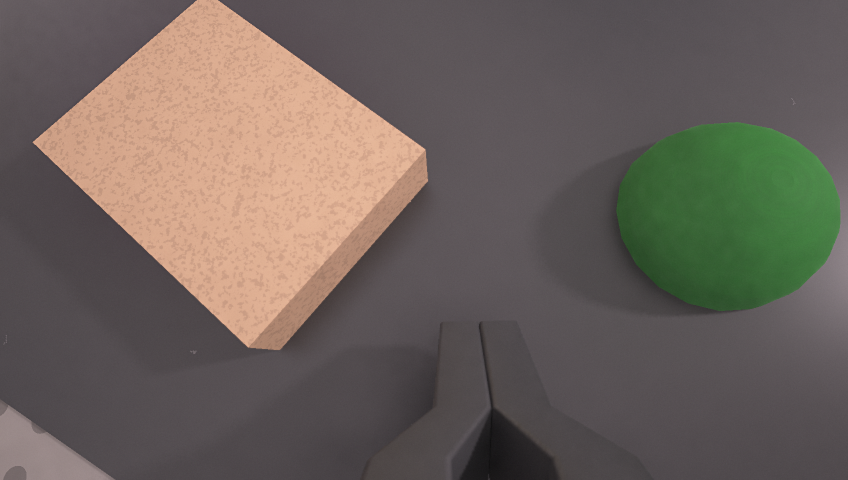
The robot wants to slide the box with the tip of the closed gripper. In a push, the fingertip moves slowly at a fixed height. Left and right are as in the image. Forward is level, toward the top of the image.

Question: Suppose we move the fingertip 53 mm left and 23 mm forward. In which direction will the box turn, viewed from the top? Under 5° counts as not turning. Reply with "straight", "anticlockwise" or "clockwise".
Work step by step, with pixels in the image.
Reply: The push goes from (478, 356) to (293, 273).
In the image, it goes mostly left.
The center of mass is at (241, 162). Projected to the push's height, it's at (244, 165).
The push's line passes below the center of mass.
Pushing left, below the center of mass, turns it clockwise.
Answer: clockwise

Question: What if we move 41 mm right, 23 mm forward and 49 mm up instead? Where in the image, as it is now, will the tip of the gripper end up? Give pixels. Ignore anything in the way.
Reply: (742, 212)

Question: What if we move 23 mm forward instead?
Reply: (475, 273)

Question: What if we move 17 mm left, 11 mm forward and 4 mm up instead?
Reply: (414, 312)
